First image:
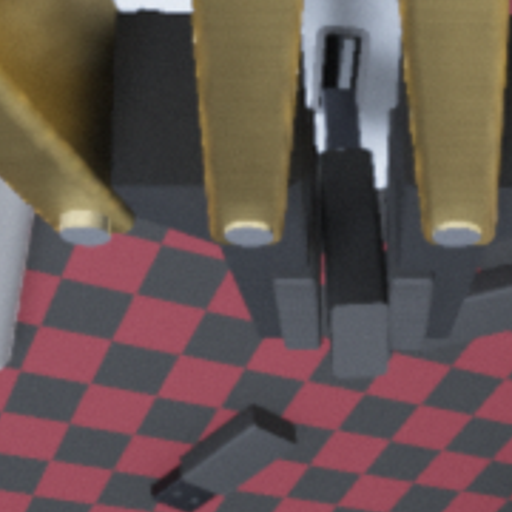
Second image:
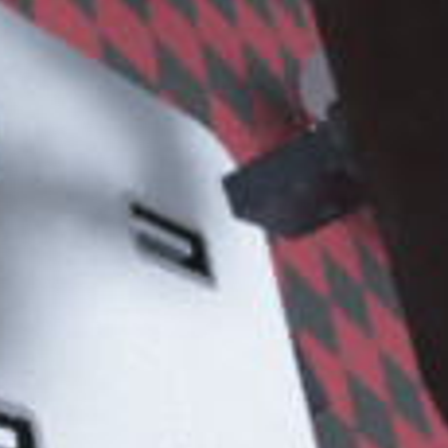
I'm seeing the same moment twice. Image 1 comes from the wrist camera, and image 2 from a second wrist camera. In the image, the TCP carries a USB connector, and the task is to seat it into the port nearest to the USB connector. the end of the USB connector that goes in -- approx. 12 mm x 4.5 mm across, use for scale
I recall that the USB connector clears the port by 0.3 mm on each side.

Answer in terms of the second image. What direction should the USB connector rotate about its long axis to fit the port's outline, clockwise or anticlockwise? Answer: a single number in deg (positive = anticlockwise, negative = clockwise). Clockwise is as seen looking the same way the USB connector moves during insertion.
-6
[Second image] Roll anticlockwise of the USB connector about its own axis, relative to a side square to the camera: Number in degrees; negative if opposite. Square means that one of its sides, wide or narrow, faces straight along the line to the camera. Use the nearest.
-22
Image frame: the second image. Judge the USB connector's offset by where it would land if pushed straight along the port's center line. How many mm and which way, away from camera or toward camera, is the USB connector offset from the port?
1.1 mm away from the camera.
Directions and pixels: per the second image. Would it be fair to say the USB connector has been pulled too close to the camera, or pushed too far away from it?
pushed
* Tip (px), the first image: (339, 123)
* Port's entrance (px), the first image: (339, 73)
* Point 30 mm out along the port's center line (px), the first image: (340, 232)
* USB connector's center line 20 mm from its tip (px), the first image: (350, 233)
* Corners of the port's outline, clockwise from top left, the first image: (324, 32), (362, 35), (353, 111), (318, 108)
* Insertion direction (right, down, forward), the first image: [-0.04, -0.85, 0.52]
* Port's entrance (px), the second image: (171, 241)
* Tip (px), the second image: (256, 211)
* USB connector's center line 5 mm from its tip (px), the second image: (301, 188)
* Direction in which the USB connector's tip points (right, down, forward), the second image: [-0.89, 0.39, 0.26]
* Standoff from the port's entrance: 8.7 mm
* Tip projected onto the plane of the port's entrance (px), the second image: (178, 244)
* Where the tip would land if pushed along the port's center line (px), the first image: (339, 80)
